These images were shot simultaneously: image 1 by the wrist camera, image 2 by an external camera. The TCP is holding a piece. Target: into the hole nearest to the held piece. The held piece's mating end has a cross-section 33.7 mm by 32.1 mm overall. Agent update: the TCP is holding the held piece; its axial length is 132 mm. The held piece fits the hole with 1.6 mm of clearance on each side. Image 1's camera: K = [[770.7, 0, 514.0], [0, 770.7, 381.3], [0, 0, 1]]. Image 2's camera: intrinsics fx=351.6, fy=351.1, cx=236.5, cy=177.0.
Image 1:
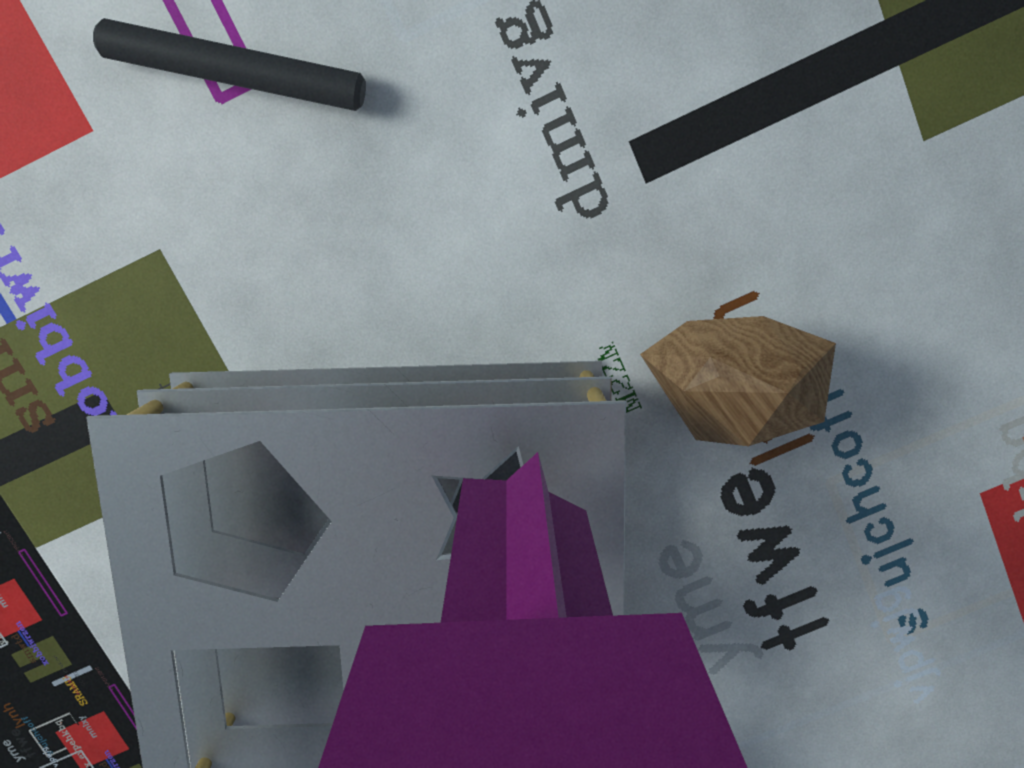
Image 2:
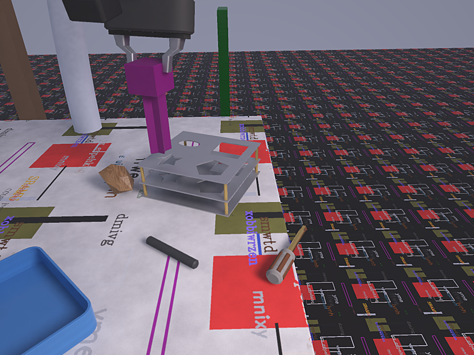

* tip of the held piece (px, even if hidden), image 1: (519, 511)
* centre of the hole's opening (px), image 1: (496, 516)
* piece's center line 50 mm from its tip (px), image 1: (523, 608)
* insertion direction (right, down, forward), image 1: [-0.01, -0.23, 0.97]
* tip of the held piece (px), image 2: (160, 150)
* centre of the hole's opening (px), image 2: (168, 159)
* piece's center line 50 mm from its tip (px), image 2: (155, 119)
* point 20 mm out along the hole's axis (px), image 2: (167, 148)
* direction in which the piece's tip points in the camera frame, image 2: [0.01, 0.86, 0.51]
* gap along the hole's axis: 19.8 mm
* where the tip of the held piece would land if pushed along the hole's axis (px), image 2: (161, 161)
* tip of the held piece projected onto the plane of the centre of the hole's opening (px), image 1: (518, 484)

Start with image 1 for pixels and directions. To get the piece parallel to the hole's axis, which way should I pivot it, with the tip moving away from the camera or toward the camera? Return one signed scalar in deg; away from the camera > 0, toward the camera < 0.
0

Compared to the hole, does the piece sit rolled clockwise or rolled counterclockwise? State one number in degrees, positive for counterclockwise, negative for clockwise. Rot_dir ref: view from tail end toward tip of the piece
+1

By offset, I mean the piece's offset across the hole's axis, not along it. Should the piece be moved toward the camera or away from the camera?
away from the camera

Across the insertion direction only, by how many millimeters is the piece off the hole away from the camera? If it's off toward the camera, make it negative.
-10.0 mm

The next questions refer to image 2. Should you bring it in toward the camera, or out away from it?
Out away from it

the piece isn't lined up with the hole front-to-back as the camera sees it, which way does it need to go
back, away from the camera
